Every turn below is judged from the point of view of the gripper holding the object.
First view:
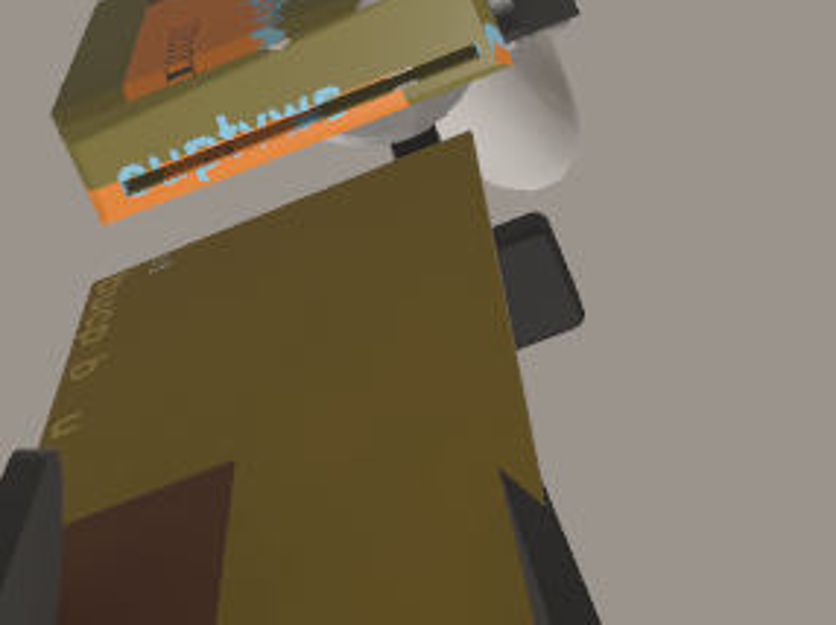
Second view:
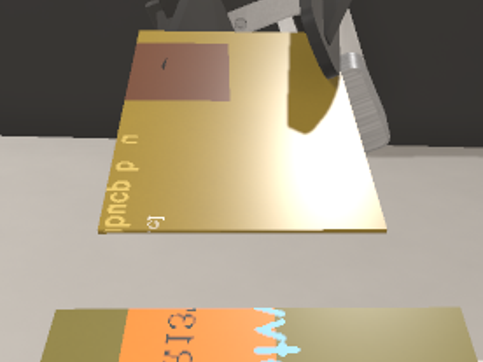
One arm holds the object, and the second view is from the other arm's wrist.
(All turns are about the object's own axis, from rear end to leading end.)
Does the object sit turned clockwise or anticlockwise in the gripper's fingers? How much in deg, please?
anticlockwise, 25.4°
